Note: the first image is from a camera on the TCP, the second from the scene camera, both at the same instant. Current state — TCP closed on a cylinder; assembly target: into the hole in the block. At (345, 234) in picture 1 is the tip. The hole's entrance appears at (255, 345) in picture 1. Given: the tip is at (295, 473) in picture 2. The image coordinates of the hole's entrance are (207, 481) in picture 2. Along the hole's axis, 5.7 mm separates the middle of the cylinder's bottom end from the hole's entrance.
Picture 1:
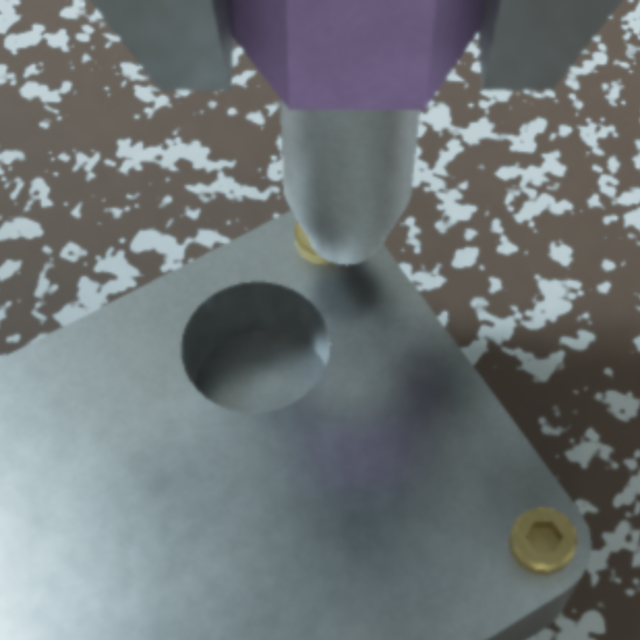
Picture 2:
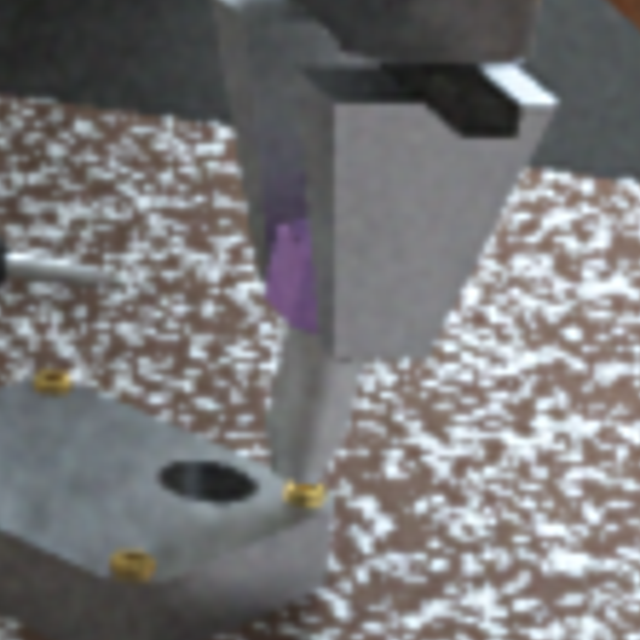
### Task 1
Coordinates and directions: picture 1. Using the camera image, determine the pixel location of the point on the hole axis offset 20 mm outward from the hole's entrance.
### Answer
(238, 243)

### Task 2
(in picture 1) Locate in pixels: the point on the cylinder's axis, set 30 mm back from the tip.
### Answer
(354, 12)

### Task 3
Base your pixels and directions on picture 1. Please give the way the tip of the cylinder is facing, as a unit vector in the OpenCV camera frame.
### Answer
[-0.03, 0.45, 0.89]

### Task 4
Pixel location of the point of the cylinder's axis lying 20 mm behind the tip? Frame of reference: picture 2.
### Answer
(321, 361)

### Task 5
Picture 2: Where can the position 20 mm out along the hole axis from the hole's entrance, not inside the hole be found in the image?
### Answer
(221, 368)

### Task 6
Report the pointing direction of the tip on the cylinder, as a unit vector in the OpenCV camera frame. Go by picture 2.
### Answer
[-0.20, 0.94, 0.28]

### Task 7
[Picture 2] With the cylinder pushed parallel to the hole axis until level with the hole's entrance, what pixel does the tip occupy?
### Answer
(290, 506)

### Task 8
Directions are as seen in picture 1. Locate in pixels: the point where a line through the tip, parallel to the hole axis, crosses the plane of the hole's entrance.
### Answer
(346, 263)

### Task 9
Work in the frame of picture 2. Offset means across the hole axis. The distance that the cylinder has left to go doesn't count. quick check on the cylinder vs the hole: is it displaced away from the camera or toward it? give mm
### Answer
toward the camera, 5.1 mm

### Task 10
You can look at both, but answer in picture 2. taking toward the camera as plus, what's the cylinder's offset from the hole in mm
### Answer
+5.1 mm

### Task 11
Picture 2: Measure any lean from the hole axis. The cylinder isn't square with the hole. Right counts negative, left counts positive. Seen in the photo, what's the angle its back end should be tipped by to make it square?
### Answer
5.3°
